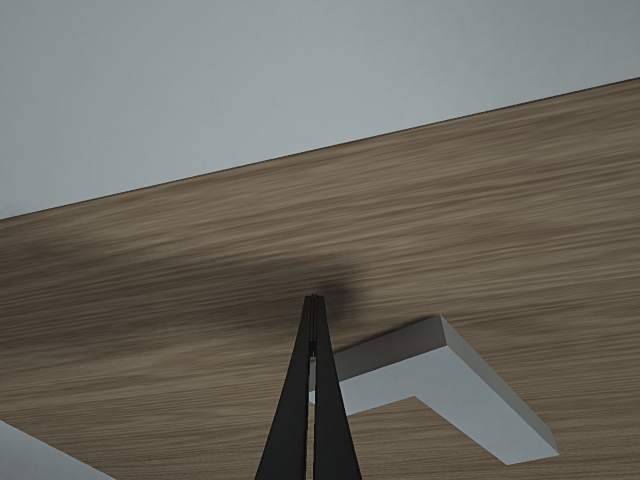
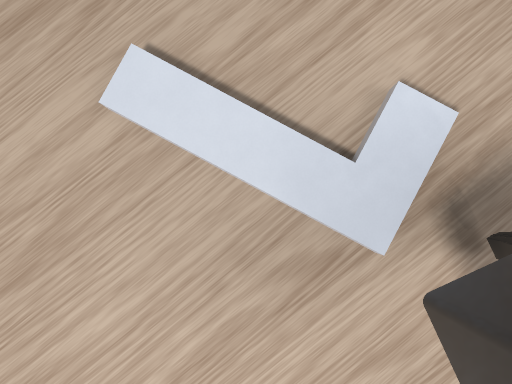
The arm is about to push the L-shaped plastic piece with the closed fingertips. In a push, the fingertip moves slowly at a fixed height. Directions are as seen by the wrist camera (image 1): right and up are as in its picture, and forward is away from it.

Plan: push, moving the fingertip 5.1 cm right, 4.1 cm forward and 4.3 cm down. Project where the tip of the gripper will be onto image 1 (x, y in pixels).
[430, 385]

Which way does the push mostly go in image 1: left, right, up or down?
right

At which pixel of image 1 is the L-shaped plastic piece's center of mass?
[453, 399]

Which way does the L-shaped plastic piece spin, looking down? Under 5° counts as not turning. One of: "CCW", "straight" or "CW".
straight

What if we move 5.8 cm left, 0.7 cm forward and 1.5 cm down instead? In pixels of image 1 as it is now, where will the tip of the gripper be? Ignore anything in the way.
[155, 342]

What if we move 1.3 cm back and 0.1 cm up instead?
[314, 307]
